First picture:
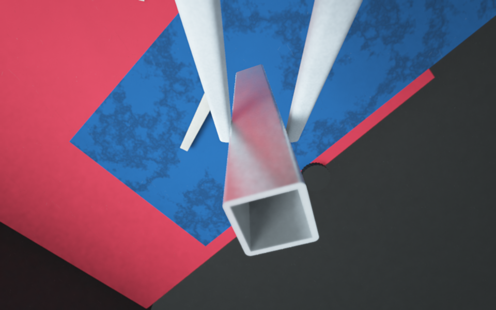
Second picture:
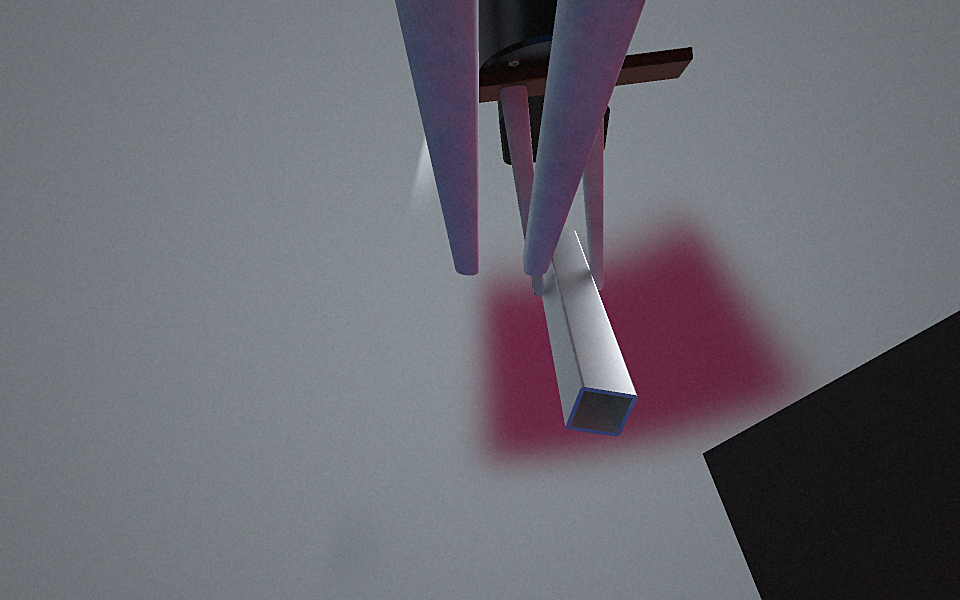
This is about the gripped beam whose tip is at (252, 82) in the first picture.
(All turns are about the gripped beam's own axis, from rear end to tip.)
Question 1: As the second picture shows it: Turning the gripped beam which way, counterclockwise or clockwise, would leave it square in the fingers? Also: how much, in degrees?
Counterclockwise, 18°
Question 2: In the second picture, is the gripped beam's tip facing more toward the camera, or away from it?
Toward
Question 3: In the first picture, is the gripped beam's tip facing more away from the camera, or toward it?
Away
